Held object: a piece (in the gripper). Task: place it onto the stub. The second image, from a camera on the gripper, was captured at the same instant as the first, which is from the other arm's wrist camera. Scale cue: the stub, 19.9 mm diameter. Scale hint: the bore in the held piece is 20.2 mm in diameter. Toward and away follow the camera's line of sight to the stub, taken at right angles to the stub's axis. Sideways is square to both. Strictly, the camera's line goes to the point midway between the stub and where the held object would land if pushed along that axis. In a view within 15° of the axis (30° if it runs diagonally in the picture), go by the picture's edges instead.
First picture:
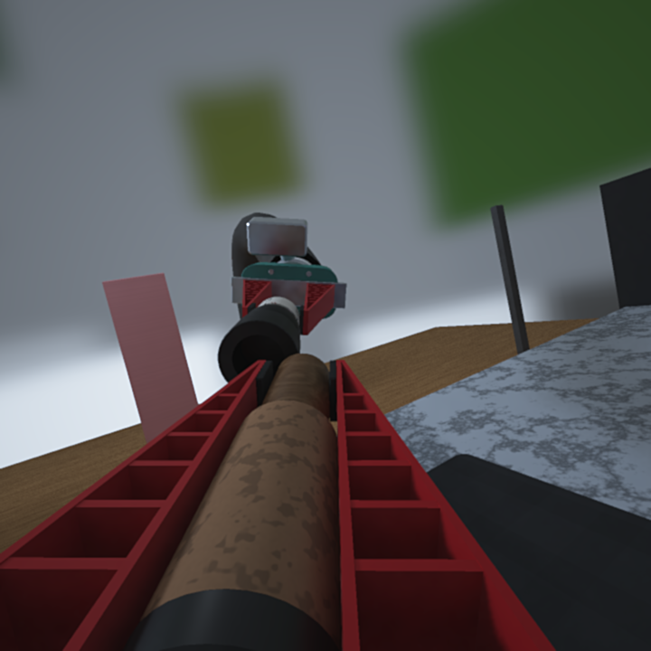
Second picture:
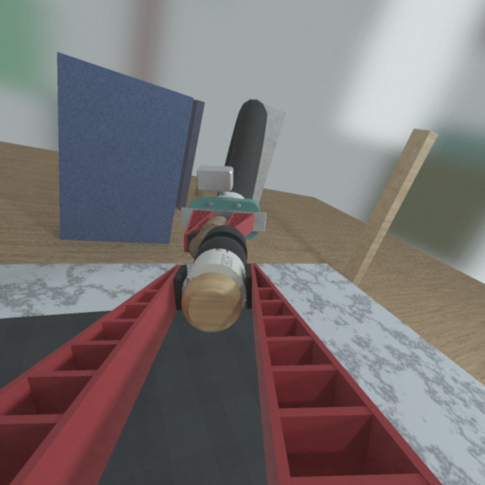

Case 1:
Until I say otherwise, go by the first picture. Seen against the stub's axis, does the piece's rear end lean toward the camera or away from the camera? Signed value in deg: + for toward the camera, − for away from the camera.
-1
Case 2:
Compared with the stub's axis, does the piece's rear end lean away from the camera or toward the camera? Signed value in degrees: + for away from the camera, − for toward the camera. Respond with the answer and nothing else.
1
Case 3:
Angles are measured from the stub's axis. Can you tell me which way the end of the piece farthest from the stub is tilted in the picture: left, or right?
Left
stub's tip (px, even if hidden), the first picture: (303, 377)
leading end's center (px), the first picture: (258, 359)
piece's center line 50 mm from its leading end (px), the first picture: (272, 329)
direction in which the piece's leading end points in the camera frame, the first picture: [0.05, 0.23, -0.97]
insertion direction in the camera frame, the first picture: [-0.02, 0.23, -0.97]
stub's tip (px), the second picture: (201, 249)
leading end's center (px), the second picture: (224, 246)
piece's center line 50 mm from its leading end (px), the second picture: (219, 271)
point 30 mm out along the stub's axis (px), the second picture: (191, 262)
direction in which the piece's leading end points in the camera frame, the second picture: [-0.02, -0.25, 0.97]
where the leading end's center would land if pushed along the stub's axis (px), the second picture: (225, 244)
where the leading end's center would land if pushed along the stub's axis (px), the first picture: (255, 364)
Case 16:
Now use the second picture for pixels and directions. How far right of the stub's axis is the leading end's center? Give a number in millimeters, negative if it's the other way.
18.2
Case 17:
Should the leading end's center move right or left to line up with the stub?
left
